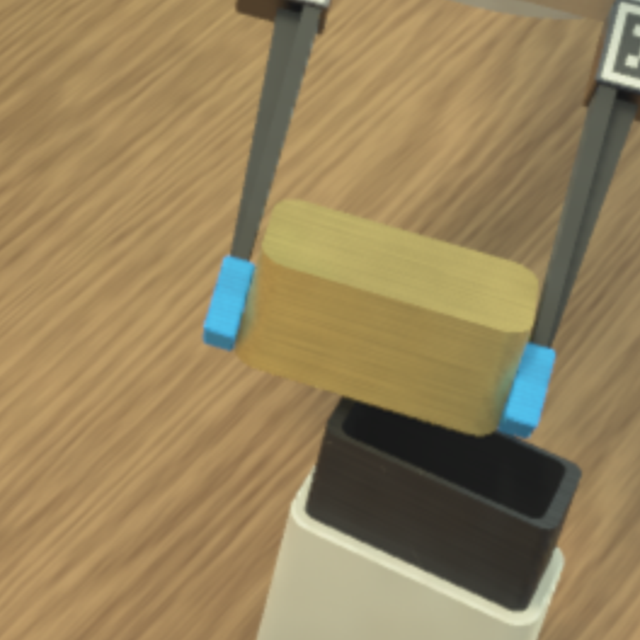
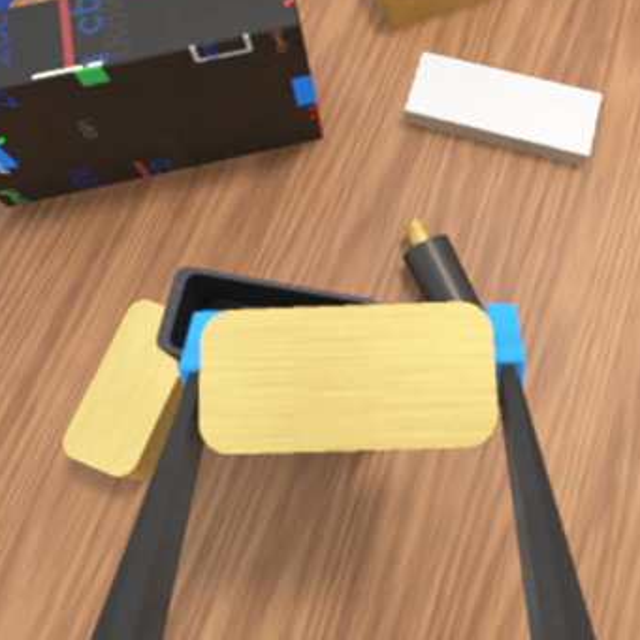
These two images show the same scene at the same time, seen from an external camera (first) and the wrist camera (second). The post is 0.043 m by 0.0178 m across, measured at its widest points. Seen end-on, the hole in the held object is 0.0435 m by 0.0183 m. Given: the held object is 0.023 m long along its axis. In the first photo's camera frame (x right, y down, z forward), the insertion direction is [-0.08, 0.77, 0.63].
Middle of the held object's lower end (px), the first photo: (369, 366)
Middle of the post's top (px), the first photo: (453, 448)
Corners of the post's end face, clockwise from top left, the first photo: (358, 368), (585, 467), (553, 533), (321, 429)
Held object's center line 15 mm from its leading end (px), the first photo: (389, 299)
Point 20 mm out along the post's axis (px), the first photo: (477, 369)
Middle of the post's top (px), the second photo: (269, 324)
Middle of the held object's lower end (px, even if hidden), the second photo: (357, 375)
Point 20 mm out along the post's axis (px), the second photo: (251, 299)
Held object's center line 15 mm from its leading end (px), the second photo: (350, 376)
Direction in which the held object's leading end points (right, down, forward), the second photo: [0.05, 0.21, 0.98]
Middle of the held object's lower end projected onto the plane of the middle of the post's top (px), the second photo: (358, 377)
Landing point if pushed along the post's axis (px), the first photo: (365, 379)
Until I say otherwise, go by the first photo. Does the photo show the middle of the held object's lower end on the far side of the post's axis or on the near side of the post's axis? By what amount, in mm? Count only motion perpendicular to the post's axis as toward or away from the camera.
10.1 mm to the far side
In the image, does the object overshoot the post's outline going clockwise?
No.
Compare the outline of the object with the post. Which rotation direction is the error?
Counterclockwise
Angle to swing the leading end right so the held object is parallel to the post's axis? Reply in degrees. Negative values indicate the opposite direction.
1
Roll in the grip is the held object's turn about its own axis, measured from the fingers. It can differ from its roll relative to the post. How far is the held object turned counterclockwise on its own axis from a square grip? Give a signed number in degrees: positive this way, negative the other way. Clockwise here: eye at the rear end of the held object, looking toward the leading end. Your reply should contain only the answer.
0
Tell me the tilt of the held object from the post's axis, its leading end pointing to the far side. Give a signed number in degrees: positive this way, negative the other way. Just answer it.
-10
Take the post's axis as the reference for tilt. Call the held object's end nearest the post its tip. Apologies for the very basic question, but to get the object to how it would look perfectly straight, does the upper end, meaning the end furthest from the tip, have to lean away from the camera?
No
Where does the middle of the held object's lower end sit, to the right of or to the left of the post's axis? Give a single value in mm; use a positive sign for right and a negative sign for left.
-18.0
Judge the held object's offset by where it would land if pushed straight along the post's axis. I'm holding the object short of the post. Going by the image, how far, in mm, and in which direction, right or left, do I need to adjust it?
18.0 mm, right
